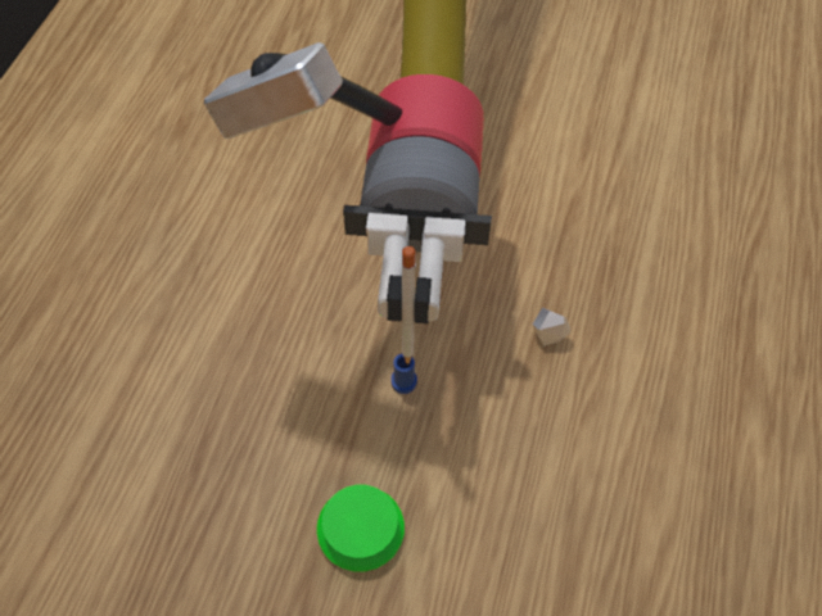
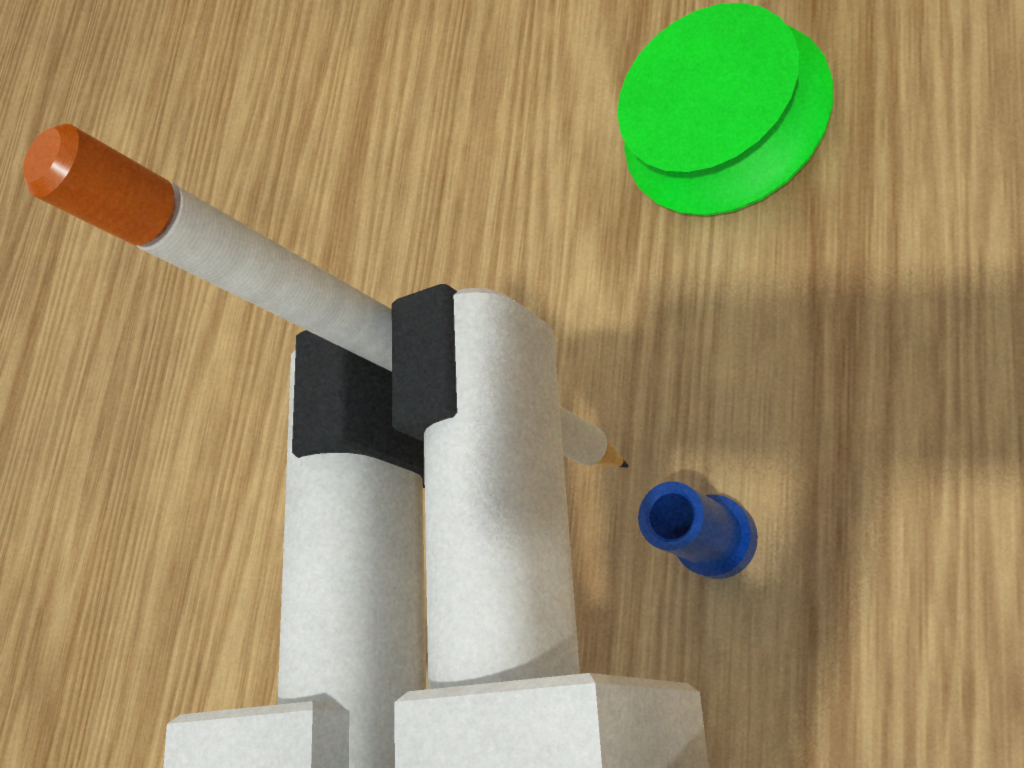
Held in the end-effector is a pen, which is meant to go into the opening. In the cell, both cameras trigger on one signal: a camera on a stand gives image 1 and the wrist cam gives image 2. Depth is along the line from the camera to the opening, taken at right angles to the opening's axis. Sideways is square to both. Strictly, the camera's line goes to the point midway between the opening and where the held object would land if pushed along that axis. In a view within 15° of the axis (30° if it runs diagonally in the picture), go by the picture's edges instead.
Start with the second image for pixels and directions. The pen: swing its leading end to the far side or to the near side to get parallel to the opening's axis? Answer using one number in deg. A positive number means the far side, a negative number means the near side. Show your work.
Leading end at (627, 466)
50 mm back along its center line: (487, 391)
If it were straight, that would be at (486, 390)
The difference has a component of 1.2 px to the near side
At about 5.35 px/mm, that's 1.2 / 5.35 = 0.2 mm
Its rear end leans asin(0.2 / 50) = 0° that way
=> 0

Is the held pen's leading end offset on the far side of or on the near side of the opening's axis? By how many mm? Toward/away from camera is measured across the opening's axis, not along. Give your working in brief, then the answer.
The second image: leading end at (627, 466), opening at (670, 515)
The first image: leading end at (407, 364), opening at (404, 362)
Let g be the gap along the axis, d the offset away from the second image's camera, and s the offset downward in the second image
s ≈ -4.8 mm
In the second image it looks 11.2 mm out along the axis: 0.41 g + 0.91 d + 0.03 s = 11.2
In the first image it looks -1.6 mm out along the axis: 0.48 g - 0.57 d + 0.67 s = -1.6
Solving: g = 11.8 mm, d = 7.1 mm
=> Far side, 7.1 mm

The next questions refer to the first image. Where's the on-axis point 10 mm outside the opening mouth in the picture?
(404, 354)

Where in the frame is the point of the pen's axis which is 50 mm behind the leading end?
(408, 323)

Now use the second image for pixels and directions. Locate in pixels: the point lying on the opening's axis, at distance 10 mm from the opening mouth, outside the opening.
(650, 505)

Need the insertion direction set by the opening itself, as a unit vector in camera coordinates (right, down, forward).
[0.52, 0.29, 0.80]

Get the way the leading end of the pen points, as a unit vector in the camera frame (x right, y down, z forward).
[0.51, 0.29, 0.81]

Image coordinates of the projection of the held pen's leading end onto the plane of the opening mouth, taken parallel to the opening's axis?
(651, 479)

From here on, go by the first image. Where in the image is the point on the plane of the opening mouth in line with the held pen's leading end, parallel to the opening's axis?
(407, 373)
